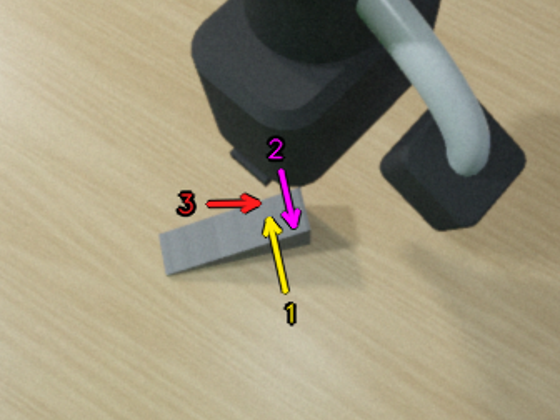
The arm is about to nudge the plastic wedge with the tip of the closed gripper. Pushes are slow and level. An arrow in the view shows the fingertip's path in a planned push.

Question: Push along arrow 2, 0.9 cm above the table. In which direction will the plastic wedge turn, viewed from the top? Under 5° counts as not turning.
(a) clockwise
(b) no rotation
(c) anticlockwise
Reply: a
